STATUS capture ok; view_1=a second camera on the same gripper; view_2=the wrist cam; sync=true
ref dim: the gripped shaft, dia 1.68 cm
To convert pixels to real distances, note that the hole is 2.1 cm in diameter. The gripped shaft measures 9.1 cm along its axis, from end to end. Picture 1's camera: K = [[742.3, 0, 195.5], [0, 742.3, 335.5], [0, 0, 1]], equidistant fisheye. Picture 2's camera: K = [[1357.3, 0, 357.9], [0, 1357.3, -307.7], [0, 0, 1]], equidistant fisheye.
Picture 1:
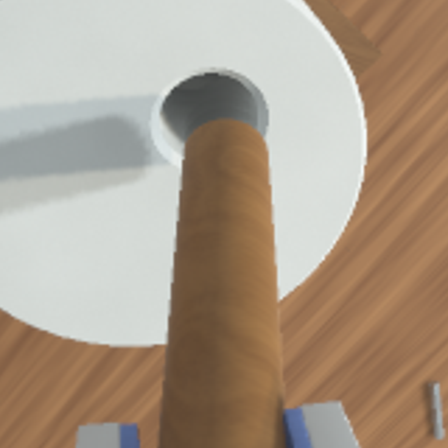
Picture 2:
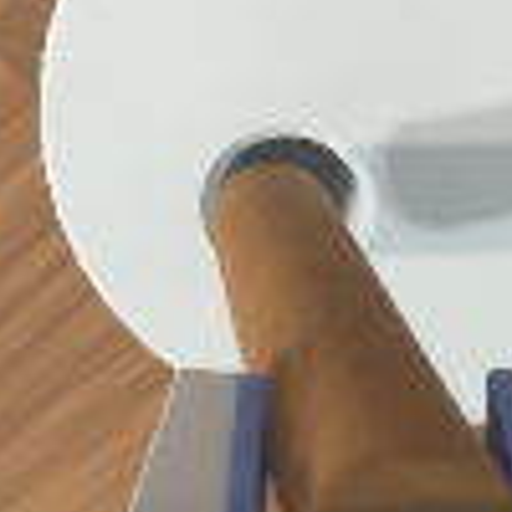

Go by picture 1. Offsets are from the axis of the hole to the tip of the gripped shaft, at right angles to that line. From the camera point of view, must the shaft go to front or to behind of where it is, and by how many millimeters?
To front, 2.3 mm

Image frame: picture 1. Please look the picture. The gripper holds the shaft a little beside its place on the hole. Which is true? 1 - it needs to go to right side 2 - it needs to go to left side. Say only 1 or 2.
2

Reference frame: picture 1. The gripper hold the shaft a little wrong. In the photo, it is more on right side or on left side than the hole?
Right side

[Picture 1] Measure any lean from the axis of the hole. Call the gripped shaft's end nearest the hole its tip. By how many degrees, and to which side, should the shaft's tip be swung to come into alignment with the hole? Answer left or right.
8.6 degrees, left

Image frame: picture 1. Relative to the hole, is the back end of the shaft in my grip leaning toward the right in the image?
No

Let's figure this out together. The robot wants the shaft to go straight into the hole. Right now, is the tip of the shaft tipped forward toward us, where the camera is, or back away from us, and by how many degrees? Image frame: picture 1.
Forward toward us, 2.1 degrees.
